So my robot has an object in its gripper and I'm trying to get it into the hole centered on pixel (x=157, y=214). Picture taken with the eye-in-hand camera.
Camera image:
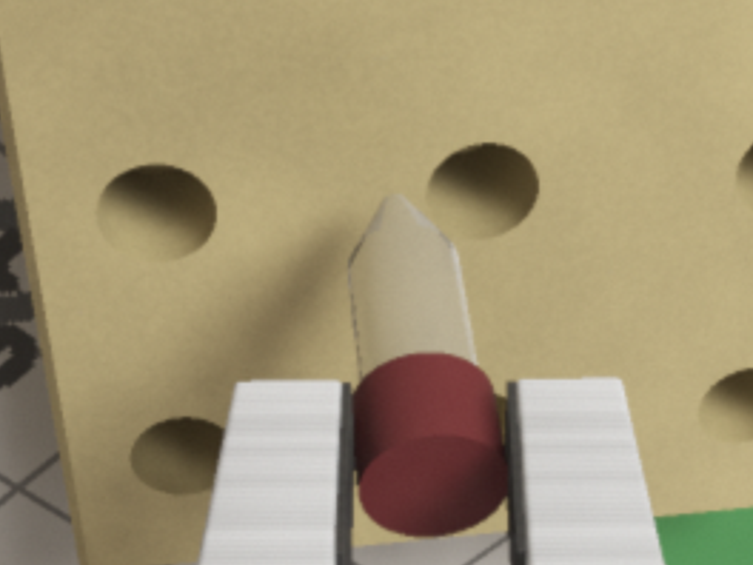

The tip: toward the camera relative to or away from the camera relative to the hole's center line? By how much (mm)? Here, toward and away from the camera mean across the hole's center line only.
2 mm toward
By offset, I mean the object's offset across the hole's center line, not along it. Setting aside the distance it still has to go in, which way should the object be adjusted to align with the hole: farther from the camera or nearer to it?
Farther
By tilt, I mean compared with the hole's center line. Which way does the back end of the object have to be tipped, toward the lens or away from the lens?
Toward the lens
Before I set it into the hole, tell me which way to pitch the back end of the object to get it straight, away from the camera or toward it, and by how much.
Toward the camera by 4°
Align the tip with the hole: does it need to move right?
No
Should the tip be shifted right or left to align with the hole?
Left
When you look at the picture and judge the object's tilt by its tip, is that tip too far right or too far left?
The tip is too far right.
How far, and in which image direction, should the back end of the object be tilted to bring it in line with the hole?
3° to the right
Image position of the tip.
[394, 204]
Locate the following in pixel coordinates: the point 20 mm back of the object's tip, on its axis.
[413, 338]
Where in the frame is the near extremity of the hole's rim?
[146, 164]
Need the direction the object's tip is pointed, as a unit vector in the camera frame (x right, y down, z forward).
[-0.13, -0.73, 0.67]
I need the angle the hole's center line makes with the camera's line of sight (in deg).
35
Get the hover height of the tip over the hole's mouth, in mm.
6
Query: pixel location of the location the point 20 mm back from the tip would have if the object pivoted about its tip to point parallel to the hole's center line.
[423, 326]
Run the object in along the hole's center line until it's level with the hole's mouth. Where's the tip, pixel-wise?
[386, 169]
